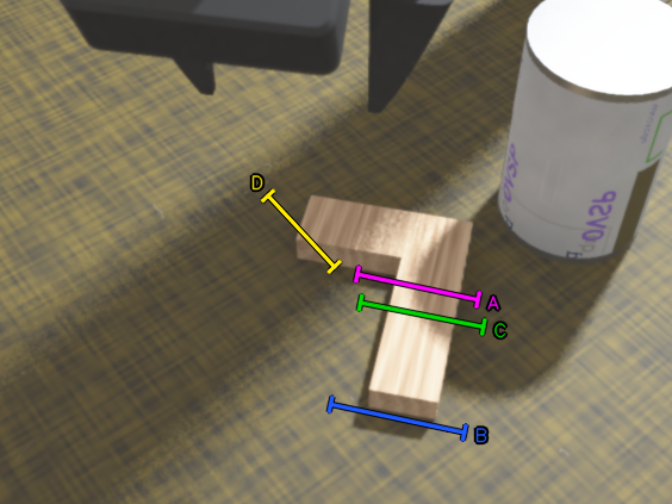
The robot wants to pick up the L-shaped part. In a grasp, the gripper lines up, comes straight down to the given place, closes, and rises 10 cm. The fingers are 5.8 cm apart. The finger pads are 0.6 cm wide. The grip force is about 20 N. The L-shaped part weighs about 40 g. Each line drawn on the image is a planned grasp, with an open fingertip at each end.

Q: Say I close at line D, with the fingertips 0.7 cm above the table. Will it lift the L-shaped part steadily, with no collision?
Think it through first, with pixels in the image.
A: Open fingertips: [268, 195] and [334, 266]
Way in: clear.
The fingers overlap it by 0.7 cm from their tips.
They only catch its edge, so the first finger pushes it aside.
Answer: No
